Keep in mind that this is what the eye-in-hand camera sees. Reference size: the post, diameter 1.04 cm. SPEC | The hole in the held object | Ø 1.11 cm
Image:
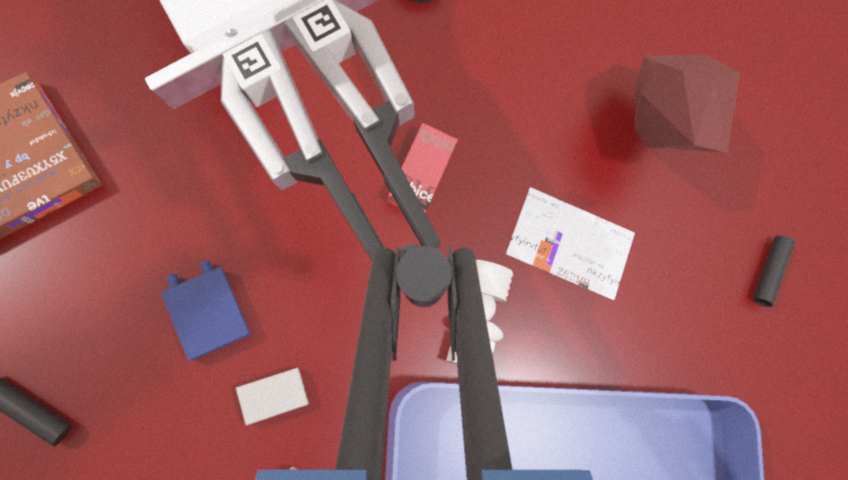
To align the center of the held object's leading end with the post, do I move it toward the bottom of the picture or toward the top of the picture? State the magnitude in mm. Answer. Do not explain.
Up, 12 mm
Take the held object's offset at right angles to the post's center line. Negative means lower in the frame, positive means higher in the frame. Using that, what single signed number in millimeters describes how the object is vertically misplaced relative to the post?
-12 mm
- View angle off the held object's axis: 4°
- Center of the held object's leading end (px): (423, 286)
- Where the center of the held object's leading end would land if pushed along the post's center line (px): (423, 286)
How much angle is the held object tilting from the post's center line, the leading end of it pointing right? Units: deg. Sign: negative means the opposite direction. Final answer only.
0
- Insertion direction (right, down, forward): [0.00, 0.14, 0.99]
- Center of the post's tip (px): (410, 253)
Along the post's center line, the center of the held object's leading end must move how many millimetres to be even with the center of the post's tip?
Can't tell exactly from nearly end-on: probably 0 to 4 mm. A side view would settle it.
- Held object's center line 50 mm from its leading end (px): (423, 274)
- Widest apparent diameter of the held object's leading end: 41 px
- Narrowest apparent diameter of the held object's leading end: 41 px
